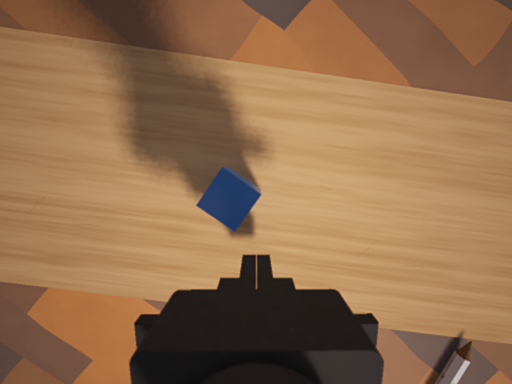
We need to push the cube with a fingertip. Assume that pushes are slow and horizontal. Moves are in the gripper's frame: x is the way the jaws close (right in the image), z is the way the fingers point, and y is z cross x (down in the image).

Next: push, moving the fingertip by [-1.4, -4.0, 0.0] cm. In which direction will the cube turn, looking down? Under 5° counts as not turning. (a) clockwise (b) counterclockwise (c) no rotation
a
